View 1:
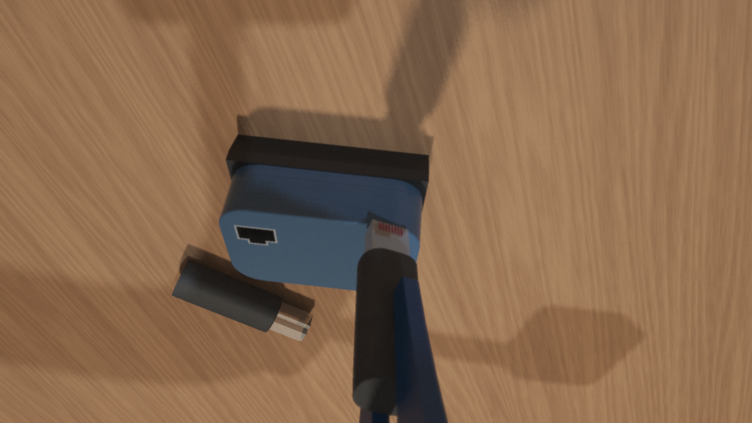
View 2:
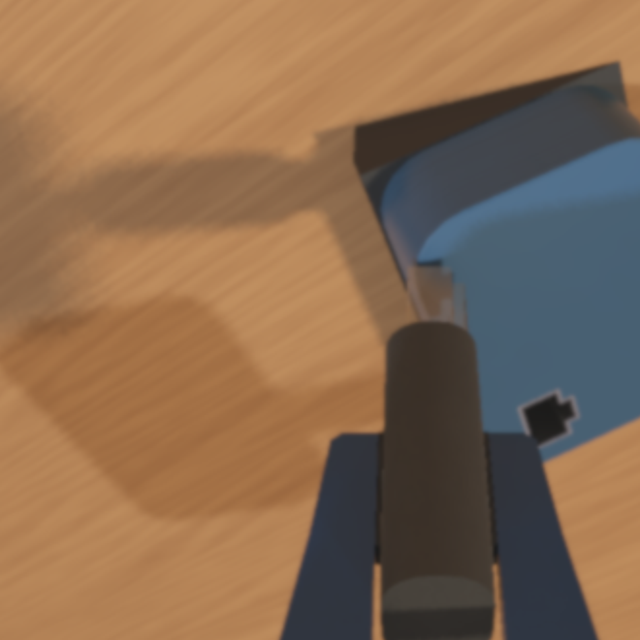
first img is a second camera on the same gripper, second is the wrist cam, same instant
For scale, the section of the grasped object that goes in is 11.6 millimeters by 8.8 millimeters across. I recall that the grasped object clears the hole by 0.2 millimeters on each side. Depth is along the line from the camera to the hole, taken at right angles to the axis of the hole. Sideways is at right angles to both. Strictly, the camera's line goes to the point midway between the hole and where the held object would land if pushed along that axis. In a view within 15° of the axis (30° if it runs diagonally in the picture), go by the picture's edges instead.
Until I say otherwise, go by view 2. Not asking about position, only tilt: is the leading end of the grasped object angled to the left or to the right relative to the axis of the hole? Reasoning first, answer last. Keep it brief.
Leading end at (428, 294)
50 mm back along its center line: (436, 568)
If it were straight, that would be at (564, 547)
The difference has a component of 120.7 px to the left
At about 8.43 px/mm, that's 120.7 / 8.43 = 14.3 mm
Its back end leans asin(14.3 / 50) = 17° that way, so its leading end points to the right
=> Right

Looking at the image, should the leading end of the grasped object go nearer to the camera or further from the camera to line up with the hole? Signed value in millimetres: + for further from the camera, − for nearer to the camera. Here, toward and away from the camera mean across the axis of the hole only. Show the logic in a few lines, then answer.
View 2: leading end at (428, 294), hole at (545, 420)
View 1: leading end at (386, 231), hole at (256, 234)
Let g be the gap along the axis, d the offset away from view 2's camera, and s the offset to the right in view 2
s ≈ -6.6 mm
In view 2 it looks -25.5 mm out along the axis: 0.79 g + 0.61 d + 0.01 s = -25.5
In view 1 it looks 37.4 mm across the axis (right is positive): -0.93 d + 0.37 s = 37.4
Solving: g = 0.9 mm, d = -42.8 mm
=> 42.8

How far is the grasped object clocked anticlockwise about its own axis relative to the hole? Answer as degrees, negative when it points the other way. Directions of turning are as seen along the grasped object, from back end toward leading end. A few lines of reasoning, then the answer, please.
Across its leading end, its midline runs from (400, 294) to (457, 294)
Matched to the hole, that would run from (401, 300) to (456, 288)
So it's rolled about 17° clockwise
=> -17

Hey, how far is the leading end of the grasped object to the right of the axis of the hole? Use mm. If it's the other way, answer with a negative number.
-6.6

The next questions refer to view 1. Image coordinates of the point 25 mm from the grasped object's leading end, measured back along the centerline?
(387, 292)

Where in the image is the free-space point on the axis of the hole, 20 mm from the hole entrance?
(241, 289)

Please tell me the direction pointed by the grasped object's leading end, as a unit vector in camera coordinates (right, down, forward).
[0.00, -0.61, 0.79]

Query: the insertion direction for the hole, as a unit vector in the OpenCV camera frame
[0.09, -0.81, 0.58]

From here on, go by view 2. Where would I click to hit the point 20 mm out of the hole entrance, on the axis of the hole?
(593, 503)

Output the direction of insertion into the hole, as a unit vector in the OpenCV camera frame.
[-0.31, -0.57, 0.77]

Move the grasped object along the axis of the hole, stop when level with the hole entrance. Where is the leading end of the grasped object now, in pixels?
(426, 289)

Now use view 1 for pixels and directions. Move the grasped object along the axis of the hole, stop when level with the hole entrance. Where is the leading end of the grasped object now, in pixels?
(386, 228)

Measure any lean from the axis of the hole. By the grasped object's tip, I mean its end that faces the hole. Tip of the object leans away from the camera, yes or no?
Yes

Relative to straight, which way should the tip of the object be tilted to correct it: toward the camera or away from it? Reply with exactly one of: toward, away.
toward
